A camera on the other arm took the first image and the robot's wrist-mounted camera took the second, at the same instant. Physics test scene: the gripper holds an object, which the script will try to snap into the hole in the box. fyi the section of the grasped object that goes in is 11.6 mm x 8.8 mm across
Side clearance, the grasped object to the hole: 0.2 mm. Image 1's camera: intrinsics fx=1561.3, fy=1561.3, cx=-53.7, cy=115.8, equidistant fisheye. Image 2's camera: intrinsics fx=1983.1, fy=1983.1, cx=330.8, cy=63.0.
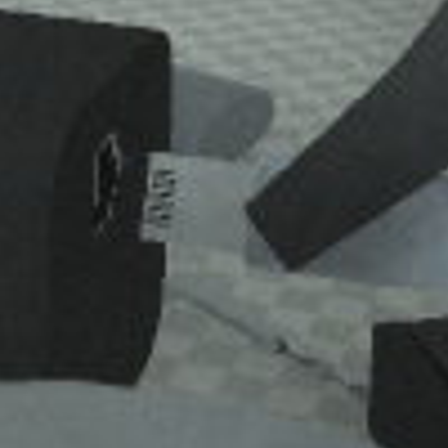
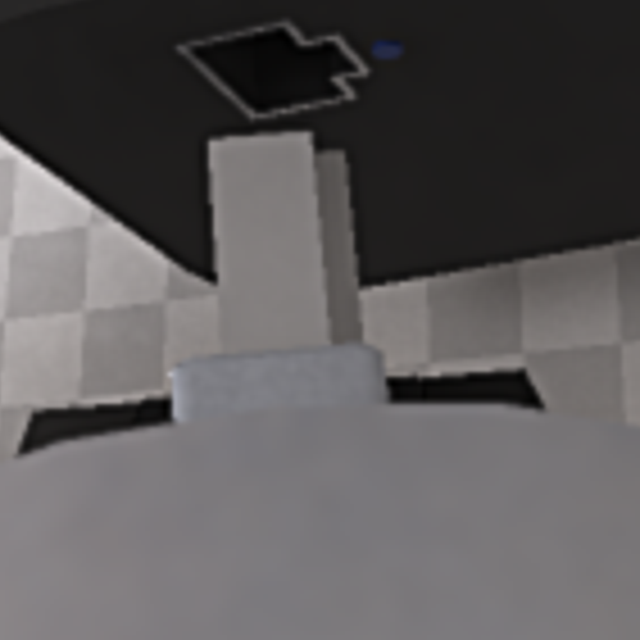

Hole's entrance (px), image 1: (103, 184)
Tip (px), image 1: (150, 194)
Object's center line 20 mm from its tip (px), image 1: (293, 213)
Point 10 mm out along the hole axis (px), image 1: (172, 195)
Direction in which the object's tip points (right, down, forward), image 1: [-0.93, -0.12, 0.35]
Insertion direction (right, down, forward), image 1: [-0.91, -0.14, 0.38]
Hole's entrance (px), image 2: (269, 72)
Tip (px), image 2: (262, 170)
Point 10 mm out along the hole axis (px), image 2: (275, 208)
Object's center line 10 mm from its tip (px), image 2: (273, 311)
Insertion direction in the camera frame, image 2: [-0.05, -0.90, 0.44]
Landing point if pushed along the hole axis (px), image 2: (258, 74)
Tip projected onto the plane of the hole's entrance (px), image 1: (101, 186)

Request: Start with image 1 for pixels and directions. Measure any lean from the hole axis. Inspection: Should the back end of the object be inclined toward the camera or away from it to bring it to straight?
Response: The back end should be inclined 2° toward the camera.

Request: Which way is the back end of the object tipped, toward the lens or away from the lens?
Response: Away from the lens

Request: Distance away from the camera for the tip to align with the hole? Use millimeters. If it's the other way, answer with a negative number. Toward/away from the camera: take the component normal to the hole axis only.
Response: 0.8

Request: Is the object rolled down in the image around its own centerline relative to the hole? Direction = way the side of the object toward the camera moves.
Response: No

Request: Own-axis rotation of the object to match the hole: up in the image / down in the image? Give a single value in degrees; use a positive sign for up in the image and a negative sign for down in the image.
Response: -21
